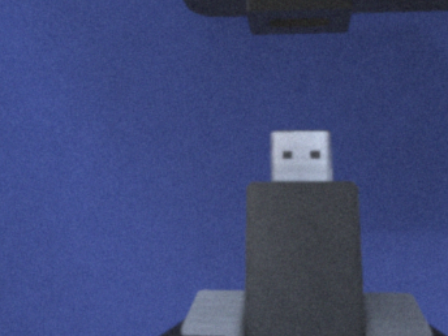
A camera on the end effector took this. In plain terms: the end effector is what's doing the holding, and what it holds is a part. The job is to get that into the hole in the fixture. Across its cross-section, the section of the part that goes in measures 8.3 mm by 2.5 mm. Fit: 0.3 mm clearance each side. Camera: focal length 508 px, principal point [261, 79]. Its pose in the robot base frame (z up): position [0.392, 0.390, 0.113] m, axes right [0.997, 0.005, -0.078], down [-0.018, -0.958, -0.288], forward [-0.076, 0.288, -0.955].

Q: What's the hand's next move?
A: It's lined up and straight, so guide it straight in.
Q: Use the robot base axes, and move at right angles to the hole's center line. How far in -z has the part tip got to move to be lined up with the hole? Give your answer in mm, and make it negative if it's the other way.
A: 0.0
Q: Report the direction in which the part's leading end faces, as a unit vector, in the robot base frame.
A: [0.00, 1.00, 0.00]
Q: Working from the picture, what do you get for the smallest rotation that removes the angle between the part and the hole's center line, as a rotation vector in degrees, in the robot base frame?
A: [0, 0, 0]
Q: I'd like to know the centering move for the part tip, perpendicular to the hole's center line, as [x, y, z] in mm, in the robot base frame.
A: [0.0, 0.0, 0.0]
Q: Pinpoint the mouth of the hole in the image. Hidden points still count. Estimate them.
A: [299, 22]
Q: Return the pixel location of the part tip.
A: [300, 131]
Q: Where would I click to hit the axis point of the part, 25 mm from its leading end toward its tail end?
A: [304, 334]
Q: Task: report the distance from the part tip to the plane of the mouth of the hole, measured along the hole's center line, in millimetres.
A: 16.0 mm
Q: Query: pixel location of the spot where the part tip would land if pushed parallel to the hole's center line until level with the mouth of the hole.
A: [299, 22]
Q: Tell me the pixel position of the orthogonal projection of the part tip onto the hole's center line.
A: [300, 131]
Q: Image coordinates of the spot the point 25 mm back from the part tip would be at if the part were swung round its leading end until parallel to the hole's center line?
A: [304, 334]
